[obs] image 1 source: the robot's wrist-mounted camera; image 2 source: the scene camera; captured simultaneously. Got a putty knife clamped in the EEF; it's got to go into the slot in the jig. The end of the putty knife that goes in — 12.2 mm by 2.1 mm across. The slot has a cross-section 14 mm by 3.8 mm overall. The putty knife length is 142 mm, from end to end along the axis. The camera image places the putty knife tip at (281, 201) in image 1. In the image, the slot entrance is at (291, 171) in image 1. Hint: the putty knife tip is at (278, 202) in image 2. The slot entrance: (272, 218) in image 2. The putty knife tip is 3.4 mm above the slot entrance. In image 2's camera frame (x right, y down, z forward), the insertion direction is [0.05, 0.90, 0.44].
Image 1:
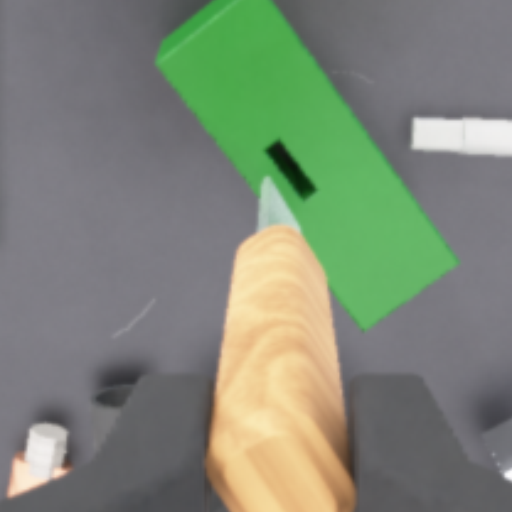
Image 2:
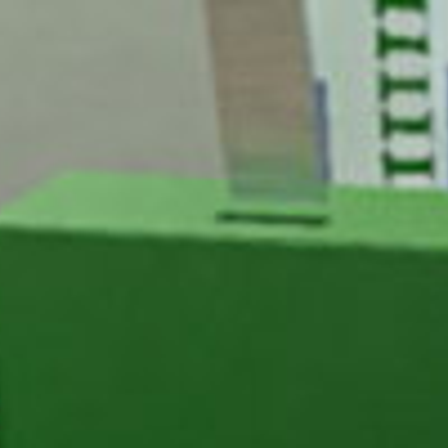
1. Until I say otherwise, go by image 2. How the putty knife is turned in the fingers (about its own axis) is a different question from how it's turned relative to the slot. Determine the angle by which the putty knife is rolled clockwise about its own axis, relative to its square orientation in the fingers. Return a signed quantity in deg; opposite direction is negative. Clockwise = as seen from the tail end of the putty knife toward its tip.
-30.9

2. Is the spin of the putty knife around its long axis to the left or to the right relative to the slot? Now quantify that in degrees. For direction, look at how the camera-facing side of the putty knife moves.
5.9° left

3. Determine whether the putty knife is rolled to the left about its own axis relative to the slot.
Yes

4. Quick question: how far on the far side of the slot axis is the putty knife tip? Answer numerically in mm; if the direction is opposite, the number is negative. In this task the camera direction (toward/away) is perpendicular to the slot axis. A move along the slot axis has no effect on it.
-6.2

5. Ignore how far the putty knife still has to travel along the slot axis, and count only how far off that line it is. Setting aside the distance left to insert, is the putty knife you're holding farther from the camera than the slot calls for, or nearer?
Nearer

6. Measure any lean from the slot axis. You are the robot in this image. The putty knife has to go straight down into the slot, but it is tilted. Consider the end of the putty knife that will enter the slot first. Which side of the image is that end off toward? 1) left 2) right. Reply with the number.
2

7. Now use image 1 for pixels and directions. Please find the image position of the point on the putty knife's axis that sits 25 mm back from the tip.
(281, 227)

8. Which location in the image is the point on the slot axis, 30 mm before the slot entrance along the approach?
(303, 201)

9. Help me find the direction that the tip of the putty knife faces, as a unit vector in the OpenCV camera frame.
[0.00, -0.34, 0.94]

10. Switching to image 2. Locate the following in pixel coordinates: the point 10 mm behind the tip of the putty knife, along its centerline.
(268, 117)

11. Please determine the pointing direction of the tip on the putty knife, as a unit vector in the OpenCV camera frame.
[0.11, 0.88, 0.45]

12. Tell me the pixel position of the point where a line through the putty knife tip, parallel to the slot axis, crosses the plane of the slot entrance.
(280, 231)

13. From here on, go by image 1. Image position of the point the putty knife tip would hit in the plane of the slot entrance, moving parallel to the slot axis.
(280, 197)
